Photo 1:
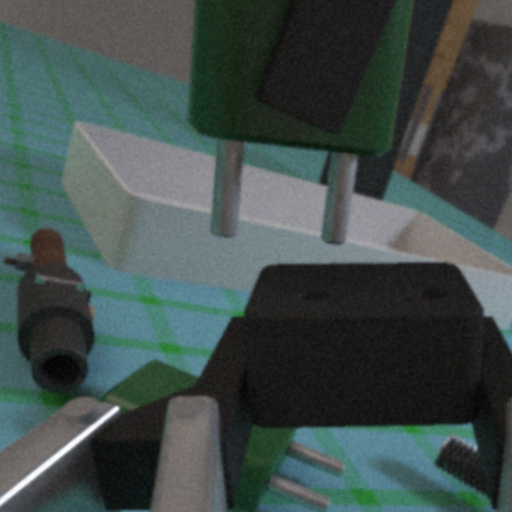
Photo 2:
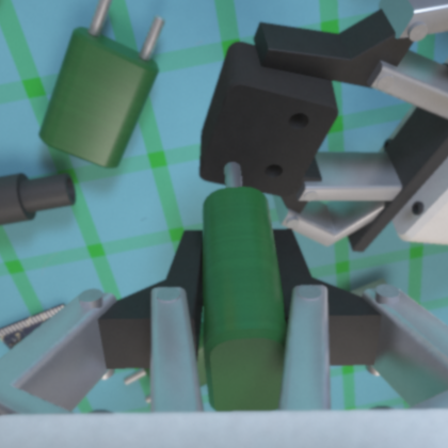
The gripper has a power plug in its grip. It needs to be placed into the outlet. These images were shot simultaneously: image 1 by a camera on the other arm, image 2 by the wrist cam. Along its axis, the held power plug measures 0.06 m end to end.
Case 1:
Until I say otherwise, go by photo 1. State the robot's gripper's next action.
Tilt the power plug's rear end 9° to the left, pivoting on its tip. Roll it 18° clockwise, as seen from its rear end. Move the power plug 15 mm to the right and 11 mm toward the viewer. Then push it straight in.
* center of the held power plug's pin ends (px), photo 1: (279, 238)
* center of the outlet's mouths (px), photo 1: (373, 294)
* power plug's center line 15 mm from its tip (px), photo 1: (289, 148)
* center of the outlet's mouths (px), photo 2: (285, 147)
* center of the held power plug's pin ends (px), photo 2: (233, 194)
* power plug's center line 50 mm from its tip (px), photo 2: (244, 341)
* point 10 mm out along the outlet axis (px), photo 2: (288, 172)
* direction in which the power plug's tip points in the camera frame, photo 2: [-0.05, -0.69, 0.73]
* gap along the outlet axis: 7 mm
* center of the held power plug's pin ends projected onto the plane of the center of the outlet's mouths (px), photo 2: (233, 177)
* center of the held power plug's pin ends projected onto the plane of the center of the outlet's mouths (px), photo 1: (281, 277)
